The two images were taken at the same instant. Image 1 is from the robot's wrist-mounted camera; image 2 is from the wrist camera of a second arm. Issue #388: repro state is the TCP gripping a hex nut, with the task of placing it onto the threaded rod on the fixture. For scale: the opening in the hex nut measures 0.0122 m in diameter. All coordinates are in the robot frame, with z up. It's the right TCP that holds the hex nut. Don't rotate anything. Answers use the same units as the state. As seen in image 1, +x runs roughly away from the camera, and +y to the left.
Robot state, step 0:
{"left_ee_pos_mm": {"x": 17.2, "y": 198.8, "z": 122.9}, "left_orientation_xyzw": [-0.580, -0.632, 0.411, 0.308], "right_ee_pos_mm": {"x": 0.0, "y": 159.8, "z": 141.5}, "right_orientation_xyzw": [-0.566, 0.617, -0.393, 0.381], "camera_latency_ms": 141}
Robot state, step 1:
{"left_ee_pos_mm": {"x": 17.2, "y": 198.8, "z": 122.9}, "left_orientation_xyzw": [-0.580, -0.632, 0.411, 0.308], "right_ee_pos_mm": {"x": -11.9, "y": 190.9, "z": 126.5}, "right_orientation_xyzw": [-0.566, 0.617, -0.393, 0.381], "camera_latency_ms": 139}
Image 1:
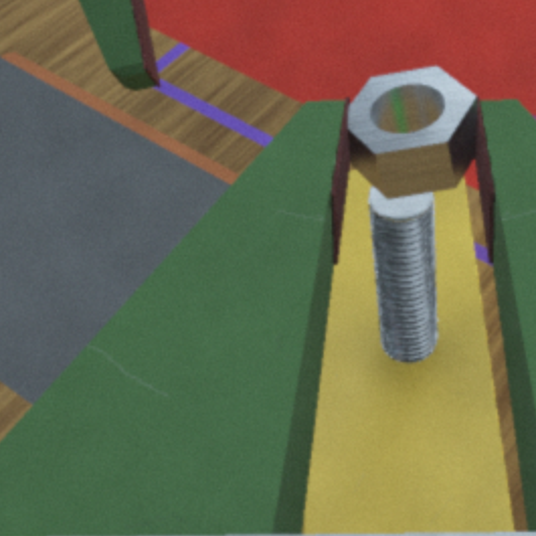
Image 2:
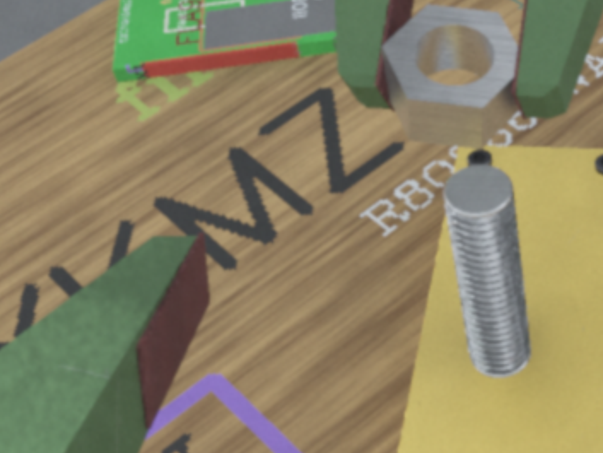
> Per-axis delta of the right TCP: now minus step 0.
{"x": -11.9, "y": 31.1, "z": -15.0}
